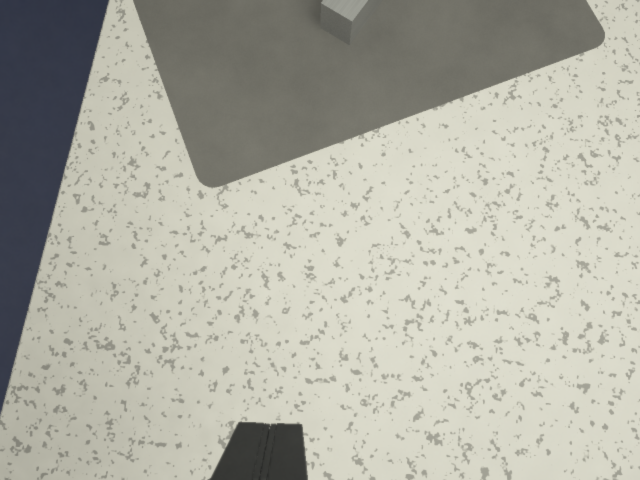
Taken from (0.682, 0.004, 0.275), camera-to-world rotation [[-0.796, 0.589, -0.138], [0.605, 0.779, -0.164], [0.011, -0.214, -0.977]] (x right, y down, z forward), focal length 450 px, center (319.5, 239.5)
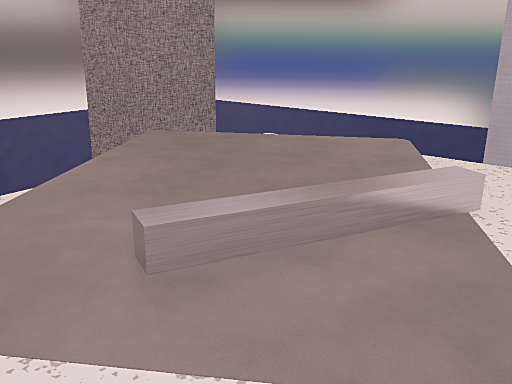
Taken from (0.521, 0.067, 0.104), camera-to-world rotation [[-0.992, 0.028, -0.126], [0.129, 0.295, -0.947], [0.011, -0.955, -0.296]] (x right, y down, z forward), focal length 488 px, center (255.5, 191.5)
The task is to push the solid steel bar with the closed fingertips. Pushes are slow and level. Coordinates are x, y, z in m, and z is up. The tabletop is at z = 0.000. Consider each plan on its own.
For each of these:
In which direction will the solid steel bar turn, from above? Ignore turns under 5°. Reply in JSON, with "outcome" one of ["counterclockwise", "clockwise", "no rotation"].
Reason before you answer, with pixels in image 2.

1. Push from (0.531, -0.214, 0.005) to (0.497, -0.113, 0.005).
Center of mass: (331, 210)
Path: (177, 210) to (255, 288)
Looking along the push, its line passes 0.074 m right of the center of mass.
Pushing on the right turns it counterclockwise.
Answer: {"outcome": "counterclockwise"}

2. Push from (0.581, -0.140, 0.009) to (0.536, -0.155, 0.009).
Center of mass: (331, 210)
Path: (59, 261) to (164, 243)
The line of the push goes through the center of mass.
That leaves almost no lever to turn it.
Answer: {"outcome": "no rotation"}

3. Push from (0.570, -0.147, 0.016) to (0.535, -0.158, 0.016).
Center of mass: (331, 210)
Path: (86, 238) to (165, 227)
The line of the push goes through the center of mass.
That leaves almost no lever to turn it.
Answer: {"outcome": "no rotation"}
